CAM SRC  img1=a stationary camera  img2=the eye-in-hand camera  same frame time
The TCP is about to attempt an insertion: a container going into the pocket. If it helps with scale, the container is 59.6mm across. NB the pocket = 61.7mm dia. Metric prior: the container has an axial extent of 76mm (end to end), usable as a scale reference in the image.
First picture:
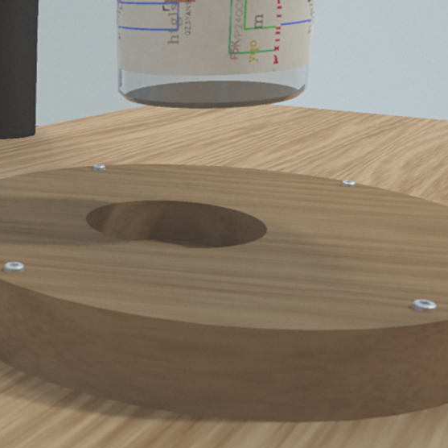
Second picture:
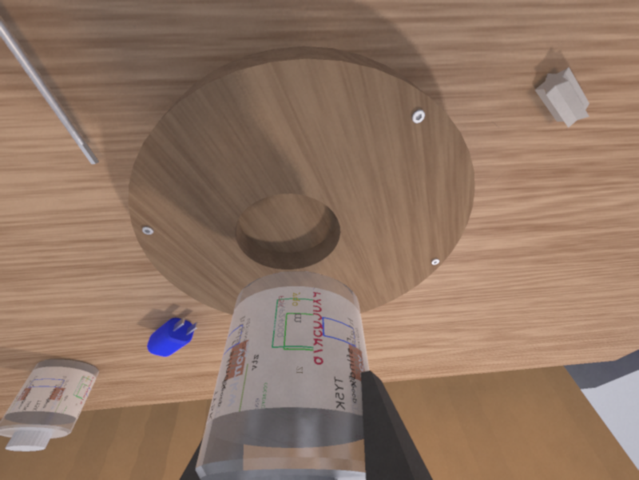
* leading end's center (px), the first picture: (210, 93)
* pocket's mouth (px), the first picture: (175, 221)
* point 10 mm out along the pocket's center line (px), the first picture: (177, 193)
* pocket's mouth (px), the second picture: (288, 236)
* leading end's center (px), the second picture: (298, 307)
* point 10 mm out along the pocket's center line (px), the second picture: (289, 249)
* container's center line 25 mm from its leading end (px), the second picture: (296, 358)
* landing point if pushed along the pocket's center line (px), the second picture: (295, 244)
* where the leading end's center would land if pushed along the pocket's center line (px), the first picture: (198, 223)
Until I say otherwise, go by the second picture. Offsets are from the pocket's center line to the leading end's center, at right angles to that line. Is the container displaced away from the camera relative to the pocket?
Yes
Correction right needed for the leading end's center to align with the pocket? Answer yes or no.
no
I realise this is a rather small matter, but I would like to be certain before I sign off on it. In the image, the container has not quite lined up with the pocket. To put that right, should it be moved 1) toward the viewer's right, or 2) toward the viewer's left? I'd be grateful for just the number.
2
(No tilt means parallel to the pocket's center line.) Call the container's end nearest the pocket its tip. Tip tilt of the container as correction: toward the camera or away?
As correction, the tip should be tilted 2° toward the camera.
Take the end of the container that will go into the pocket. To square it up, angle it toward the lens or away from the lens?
Toward the lens
